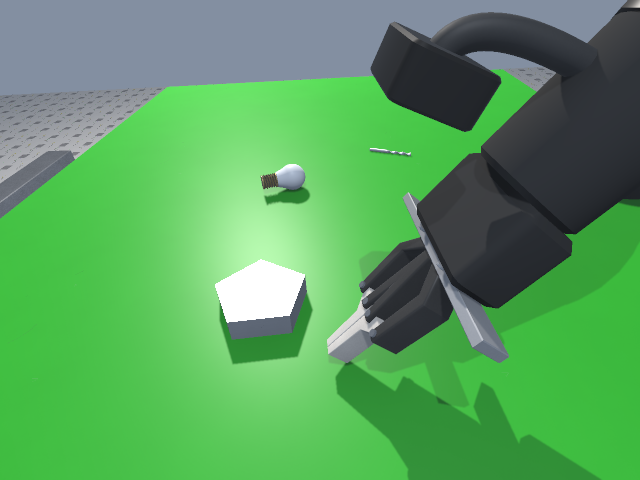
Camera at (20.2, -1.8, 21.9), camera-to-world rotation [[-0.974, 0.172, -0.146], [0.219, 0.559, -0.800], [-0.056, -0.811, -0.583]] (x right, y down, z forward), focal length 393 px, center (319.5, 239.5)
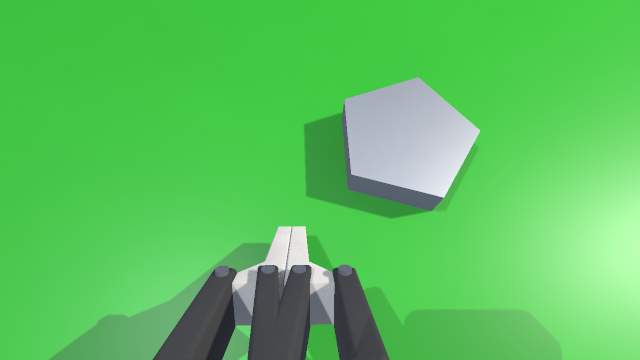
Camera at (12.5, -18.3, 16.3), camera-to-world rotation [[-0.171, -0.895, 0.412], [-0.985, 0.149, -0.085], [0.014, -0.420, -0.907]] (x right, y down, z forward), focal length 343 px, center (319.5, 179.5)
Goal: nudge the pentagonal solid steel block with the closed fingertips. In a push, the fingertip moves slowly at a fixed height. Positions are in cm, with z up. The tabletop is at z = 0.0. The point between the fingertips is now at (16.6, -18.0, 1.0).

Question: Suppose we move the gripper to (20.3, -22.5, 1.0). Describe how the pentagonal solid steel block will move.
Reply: It slides, and turns clockwise by about 10° (seen from above).

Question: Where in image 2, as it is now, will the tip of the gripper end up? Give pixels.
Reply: (370, 156)

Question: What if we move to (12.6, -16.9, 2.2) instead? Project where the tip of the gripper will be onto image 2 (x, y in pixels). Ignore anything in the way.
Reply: (276, 345)
